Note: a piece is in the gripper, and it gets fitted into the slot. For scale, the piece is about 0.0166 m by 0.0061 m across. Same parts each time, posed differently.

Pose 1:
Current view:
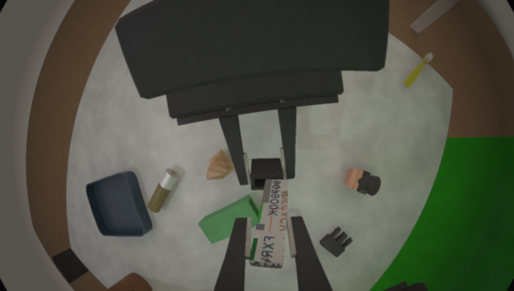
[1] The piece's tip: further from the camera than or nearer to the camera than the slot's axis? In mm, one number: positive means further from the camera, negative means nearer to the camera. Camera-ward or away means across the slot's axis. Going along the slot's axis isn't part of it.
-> -1.6
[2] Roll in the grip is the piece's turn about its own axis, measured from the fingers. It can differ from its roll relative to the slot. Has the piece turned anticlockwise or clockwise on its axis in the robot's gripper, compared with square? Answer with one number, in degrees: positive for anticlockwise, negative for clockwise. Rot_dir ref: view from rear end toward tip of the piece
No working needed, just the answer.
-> 2
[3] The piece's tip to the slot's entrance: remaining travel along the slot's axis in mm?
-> 1.7 mm

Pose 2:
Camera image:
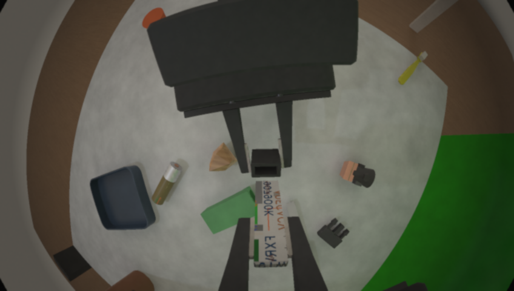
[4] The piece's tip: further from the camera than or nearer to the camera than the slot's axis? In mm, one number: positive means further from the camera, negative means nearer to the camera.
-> 0.0
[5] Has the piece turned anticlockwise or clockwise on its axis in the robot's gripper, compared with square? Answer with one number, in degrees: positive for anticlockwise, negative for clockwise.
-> 0
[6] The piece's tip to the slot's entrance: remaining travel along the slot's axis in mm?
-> 16.7 mm
